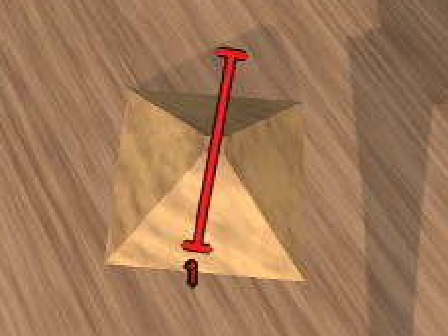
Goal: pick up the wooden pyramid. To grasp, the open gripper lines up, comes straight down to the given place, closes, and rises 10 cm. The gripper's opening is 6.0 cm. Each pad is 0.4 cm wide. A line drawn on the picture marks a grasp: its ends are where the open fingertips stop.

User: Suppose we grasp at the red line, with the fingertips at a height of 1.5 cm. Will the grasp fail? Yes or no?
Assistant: Yes
